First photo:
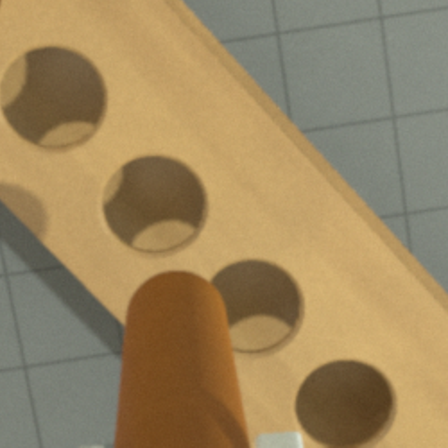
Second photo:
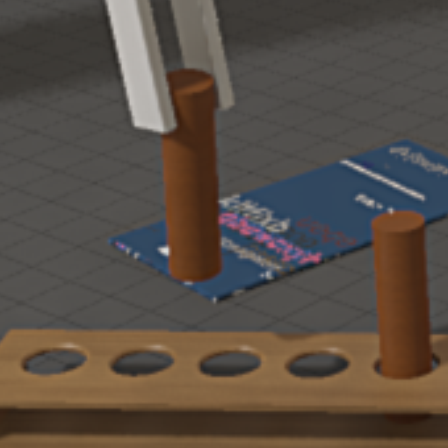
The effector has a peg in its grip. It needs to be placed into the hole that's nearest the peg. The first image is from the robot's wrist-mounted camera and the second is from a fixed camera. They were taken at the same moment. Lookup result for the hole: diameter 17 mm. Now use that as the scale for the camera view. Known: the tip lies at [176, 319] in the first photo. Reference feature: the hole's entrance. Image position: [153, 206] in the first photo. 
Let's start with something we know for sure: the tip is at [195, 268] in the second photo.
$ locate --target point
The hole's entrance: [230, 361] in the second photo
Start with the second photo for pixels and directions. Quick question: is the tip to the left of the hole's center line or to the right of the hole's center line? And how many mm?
left, 7.0 mm
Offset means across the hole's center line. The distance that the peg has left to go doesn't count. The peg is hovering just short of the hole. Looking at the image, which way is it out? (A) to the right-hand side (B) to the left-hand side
B
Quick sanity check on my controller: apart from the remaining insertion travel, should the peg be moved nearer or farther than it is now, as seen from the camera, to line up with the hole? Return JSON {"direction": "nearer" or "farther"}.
{"direction": "nearer"}
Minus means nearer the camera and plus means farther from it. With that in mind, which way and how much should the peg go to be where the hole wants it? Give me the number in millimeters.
-3.0 mm
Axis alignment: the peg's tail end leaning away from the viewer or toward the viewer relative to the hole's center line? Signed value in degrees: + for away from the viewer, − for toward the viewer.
-7
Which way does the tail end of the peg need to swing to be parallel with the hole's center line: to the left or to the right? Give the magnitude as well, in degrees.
left, 2°
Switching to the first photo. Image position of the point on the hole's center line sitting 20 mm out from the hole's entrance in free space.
[146, 255]
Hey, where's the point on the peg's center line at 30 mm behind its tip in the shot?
[180, 409]
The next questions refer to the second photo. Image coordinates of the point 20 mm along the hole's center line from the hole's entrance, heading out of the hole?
[225, 296]
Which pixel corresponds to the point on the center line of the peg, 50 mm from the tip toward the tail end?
[187, 108]
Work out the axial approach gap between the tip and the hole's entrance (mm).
28.0 mm
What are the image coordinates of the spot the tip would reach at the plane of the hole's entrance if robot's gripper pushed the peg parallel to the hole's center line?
[204, 359]
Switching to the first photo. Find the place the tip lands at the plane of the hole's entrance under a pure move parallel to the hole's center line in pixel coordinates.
[180, 241]
